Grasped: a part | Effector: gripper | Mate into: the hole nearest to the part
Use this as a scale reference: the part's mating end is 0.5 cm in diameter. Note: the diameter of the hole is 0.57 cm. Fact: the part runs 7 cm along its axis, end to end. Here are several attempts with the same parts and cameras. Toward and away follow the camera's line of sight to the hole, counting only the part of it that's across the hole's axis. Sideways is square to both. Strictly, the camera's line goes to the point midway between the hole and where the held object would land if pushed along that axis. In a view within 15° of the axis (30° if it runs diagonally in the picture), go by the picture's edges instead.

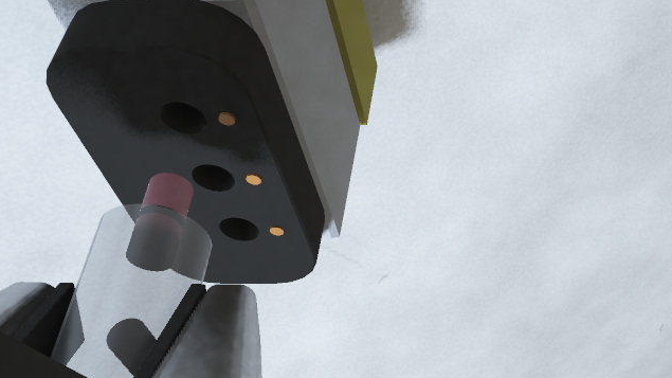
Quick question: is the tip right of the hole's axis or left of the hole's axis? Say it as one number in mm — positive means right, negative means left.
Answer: 1.3
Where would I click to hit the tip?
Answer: [172, 185]

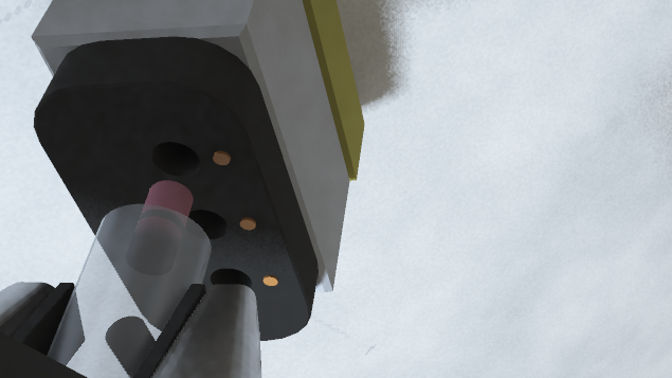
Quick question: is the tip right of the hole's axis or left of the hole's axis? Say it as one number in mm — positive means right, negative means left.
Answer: 0.9
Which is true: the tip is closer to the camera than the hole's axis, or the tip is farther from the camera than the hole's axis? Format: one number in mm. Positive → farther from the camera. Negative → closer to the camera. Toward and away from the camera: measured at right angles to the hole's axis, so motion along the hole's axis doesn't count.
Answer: 1.6
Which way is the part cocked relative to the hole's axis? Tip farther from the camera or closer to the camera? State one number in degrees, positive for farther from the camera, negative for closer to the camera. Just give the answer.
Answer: 0
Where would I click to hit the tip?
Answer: [171, 194]

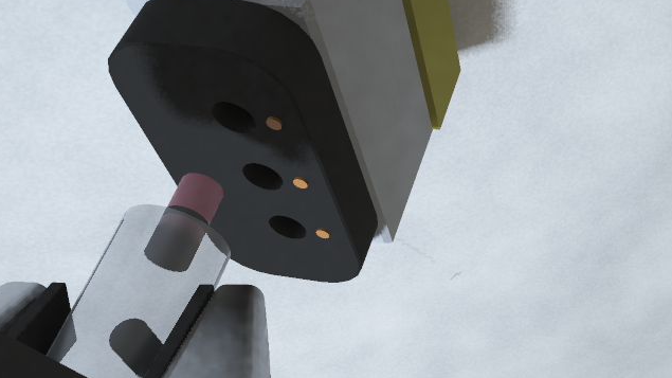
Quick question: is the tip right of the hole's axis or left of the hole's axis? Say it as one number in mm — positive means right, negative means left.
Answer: 0.6
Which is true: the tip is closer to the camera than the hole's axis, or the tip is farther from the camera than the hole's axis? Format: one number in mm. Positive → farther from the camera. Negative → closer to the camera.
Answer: -1.5
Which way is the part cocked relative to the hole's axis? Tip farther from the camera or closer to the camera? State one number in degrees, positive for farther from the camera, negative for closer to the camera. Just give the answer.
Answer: 0
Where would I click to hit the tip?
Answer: [203, 185]
